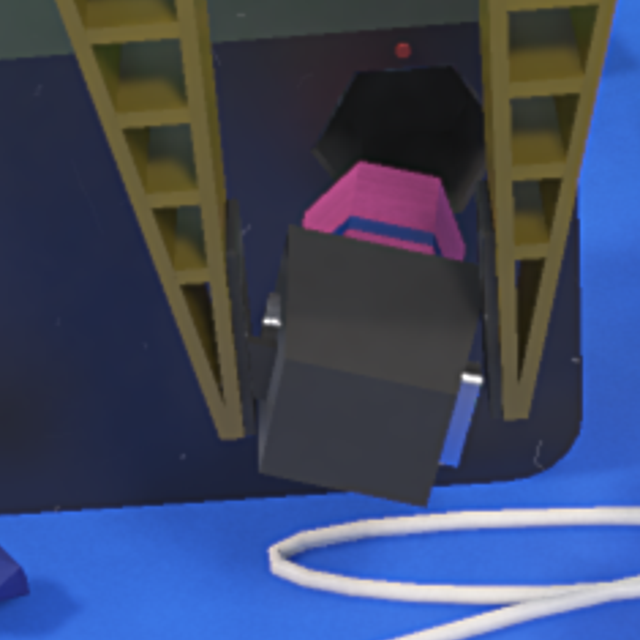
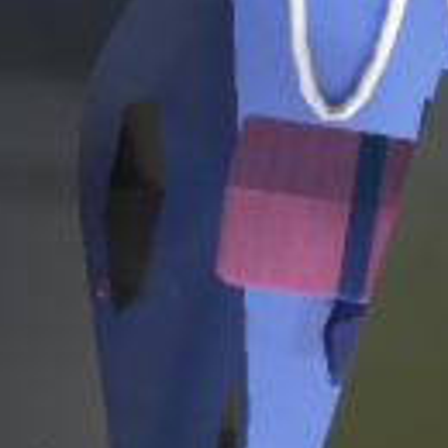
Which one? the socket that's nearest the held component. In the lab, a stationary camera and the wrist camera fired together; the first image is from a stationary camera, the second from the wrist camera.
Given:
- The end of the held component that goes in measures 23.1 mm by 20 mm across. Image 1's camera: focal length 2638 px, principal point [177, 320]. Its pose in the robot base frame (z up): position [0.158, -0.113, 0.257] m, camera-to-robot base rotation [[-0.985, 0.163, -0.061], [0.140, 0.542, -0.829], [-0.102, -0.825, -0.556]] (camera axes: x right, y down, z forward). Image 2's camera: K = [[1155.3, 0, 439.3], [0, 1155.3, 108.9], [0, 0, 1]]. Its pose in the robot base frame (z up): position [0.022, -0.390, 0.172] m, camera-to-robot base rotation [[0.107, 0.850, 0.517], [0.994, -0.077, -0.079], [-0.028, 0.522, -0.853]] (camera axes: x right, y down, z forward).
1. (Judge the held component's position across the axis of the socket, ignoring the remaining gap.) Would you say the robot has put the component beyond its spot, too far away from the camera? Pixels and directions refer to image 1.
Yes

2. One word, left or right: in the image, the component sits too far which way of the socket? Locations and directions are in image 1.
left

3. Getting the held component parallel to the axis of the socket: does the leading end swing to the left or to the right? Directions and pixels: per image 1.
left

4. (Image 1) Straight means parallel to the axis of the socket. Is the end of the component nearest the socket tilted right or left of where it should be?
right

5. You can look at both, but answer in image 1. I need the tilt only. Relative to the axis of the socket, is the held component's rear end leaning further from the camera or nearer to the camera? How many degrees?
further, 1 degree

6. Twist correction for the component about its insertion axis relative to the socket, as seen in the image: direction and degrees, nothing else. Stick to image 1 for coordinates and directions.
counterclockwise 15°
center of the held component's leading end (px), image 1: [385, 224]
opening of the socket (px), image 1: [408, 143]
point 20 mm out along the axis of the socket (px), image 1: [416, 216]
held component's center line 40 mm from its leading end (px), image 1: [362, 394]
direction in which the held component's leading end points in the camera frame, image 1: [0.14, -0.58, 0.80]
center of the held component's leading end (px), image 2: [232, 199]
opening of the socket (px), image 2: [136, 202]
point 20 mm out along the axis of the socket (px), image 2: [305, 213]
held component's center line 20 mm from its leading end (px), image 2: [389, 223]
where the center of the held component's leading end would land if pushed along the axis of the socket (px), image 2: [154, 194]
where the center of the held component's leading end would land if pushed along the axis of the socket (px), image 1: [382, 189]
